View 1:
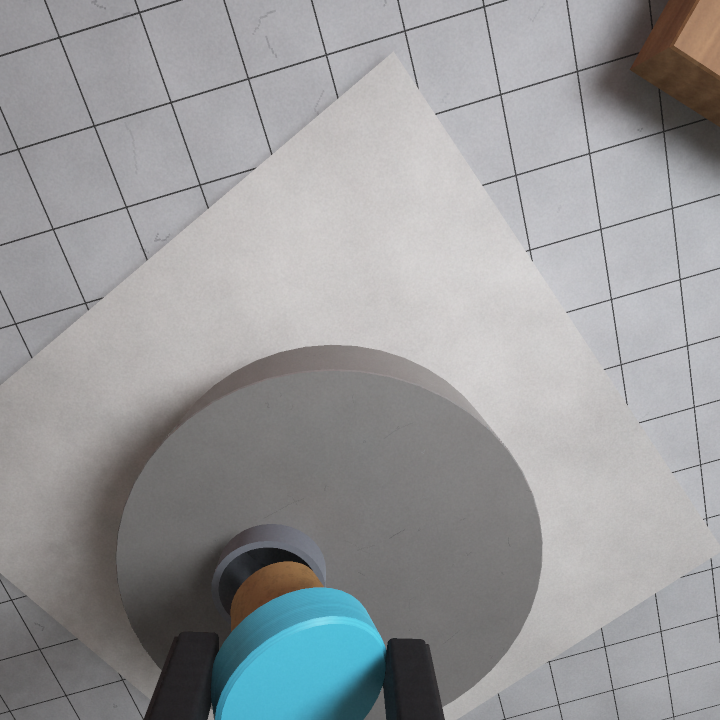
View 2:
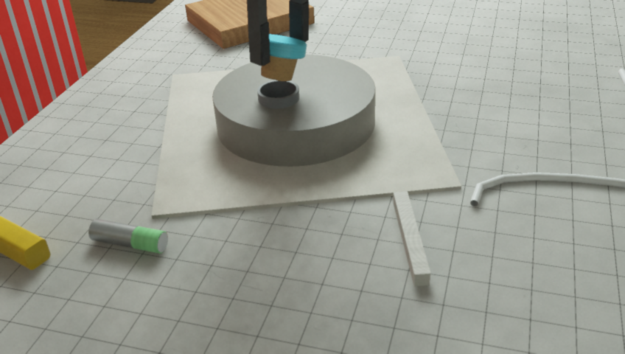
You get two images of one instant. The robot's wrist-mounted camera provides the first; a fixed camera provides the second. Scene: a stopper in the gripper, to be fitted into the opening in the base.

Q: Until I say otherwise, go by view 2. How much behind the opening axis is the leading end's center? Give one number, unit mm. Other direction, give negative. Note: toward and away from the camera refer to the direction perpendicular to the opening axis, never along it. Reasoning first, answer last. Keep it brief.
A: View 2: leading end at [276, 77], opening at [278, 89]
View 1: leading end at [276, 601], opening at [268, 590]
Let g be the gap along the axis, d the offset away from view 2's camera, and s the offset to the right in view 2
s ≈ -0.5 mm
In view 2 it looks 9.0 mm out along the axis: 0.89 g + 0.46 d = 9.0
In view 1 it looks 2.2 mm out along the axis: 0.65 g - 0.57 d + 0.51 s = 2.2
Solving: g = 7.8 mm, d = 4.5 mm
Answer: 4.5

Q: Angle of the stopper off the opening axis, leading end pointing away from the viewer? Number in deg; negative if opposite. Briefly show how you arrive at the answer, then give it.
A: Leading end at [276, 77]
20 mm back along its center line: [280, 51]
If it were straight, that would be at [274, 53]
The difference has a component of 2.9 px away from the viewer
At about 0.56 px/mm, that's 2.9 / 0.56 = 5.2 mm
Its back end leans asin(5.2 / 20) = 15° that way, so its leading end points toward the viewer
Answer: -15

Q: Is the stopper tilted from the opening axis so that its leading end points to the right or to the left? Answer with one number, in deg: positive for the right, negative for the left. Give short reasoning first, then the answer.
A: Leading end at [276, 77]
20 mm back along its center line: [280, 51]
If it were straight, that would be at [274, 53]
The difference has a component of 6.1 px to the right
At about 1.34 px/mm, that's 6.1 / 1.34 = 4.6 mm
Its back end leans asin(4.6 / 20) = 13° that way, so its leading end points to the left
Answer: -13
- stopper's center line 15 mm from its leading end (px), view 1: [291, 645]
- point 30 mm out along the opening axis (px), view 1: [250, 686]
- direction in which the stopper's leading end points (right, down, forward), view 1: [-0.39, -0.26, 0.88]
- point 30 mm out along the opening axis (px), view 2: [275, 52]
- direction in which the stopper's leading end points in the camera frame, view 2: [-0.17, 0.93, 0.32]
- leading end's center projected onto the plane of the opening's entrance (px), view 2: [277, 86]
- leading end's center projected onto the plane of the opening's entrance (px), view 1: [279, 580]
